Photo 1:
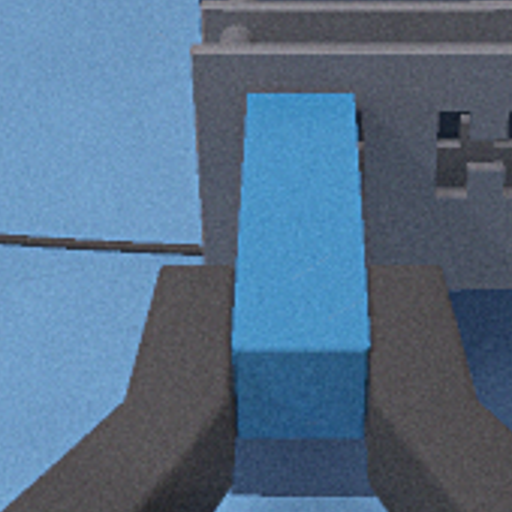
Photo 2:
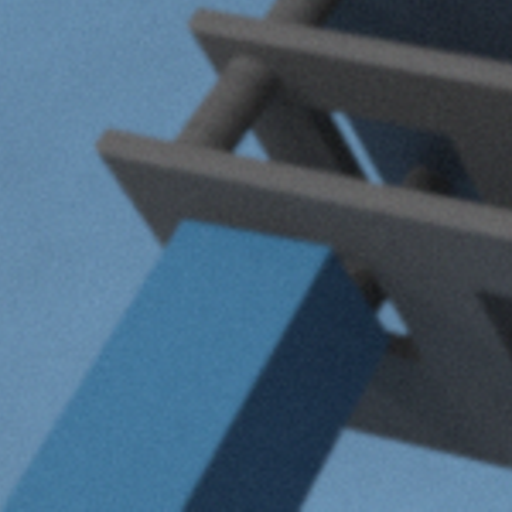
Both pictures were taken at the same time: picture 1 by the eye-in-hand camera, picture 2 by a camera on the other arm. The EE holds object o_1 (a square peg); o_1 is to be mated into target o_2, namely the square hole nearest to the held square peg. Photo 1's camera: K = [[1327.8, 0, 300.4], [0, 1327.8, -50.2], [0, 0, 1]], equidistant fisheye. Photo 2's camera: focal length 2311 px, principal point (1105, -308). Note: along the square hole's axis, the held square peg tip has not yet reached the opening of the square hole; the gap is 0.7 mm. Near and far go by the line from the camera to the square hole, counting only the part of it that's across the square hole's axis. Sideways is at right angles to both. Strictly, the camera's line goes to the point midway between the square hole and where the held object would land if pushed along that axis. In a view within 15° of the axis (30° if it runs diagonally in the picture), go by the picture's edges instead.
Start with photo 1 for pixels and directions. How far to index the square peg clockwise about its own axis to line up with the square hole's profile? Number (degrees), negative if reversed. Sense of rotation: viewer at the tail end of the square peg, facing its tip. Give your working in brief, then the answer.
Across its tip, its midline runs from (248, 135) to (352, 135)
Matched to the square hole, that would run from (248, 136) to (352, 134)
So it's rolled about 1° clockwise
Answer: -1
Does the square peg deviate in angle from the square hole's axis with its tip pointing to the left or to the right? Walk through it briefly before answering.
Tip at (300, 135)
50 mm back along its center line: (300, 375)
If it were straight, that would be at (285, 362)
The difference has a component of 16.0 px to the right
At about 8.72 px/mm, that's 16.0 / 8.72 = 1.8 mm
Its tail end leans asin(1.8 / 50) = 2° that way, so its tip points to the left
Answer: left
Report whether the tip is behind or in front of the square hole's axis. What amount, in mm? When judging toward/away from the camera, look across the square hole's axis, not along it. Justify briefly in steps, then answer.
Photo 1: tip at (300, 135), square hole at (310, 155)
Photo 2: tip at (290, 277), square hole at (323, 298)
Let g be the gap along the axis, d the offset away from photo 1's camera, and s the offset to the right in photo 1
s ≈ -1.6 mm
In photo 1 it looks -2.8 mm out along the axis: 0.54 g + 0.84 d + 0.01 s = -2.8
In photo 2 it looks -0.2 mm out along the axis: 0.93 g + 0.32 d - 0.21 s = -0.2
Solving: g = 0.7 mm, d = -3.8 mm
Answer: in front, 3.8 mm
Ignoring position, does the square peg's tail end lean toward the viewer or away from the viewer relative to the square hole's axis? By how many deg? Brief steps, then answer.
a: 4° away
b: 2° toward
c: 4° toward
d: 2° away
Tip at (300, 135)
50 mm back along its center line: (300, 375)
If it were straight, that would be at (285, 362)
The difference has a component of 12.7 px away from the viewer
At about 6.39 px/mm, that's 12.7 / 6.39 = 2.0 mm
Its tail end leans asin(2.0 / 50) = 2° that way, so its tip points toward the viewer
Answer: d
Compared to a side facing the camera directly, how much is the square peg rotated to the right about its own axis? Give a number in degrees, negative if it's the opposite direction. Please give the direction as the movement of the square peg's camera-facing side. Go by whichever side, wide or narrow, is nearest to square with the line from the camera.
0
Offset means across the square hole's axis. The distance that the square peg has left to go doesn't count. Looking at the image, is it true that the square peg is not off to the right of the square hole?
Yes
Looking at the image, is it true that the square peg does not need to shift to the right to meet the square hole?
No
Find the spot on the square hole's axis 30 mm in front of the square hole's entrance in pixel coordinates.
(303, 279)
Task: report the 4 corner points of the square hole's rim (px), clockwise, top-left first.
(255, 108), (364, 109), (364, 199), (258, 199)
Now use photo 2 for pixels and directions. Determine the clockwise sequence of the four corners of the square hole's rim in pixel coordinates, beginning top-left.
(217, 230), (367, 263), (426, 364), (282, 330)
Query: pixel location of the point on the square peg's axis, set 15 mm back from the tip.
(202, 428)
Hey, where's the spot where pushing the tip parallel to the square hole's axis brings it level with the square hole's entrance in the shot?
(295, 270)
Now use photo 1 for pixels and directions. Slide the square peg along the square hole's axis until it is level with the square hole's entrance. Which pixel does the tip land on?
(301, 132)
